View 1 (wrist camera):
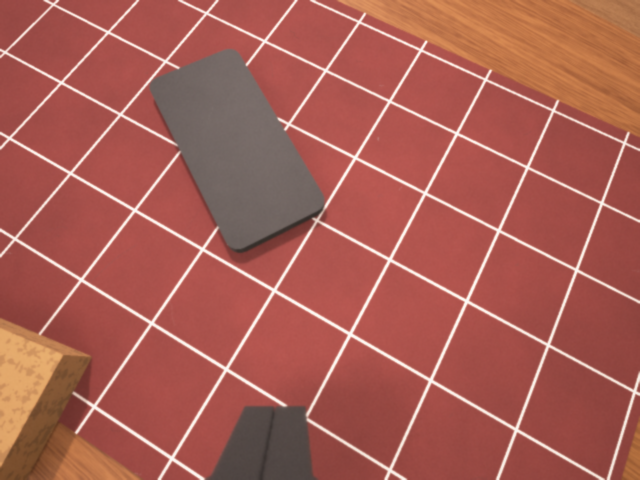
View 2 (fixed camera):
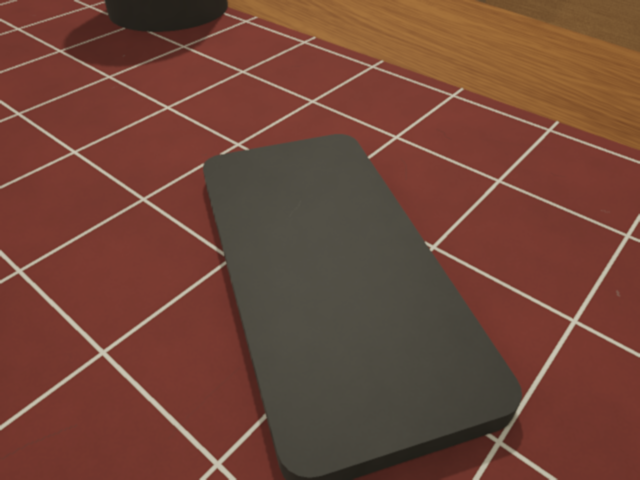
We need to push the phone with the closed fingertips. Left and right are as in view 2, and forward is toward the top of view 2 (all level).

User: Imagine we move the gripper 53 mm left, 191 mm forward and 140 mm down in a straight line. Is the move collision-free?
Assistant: No.
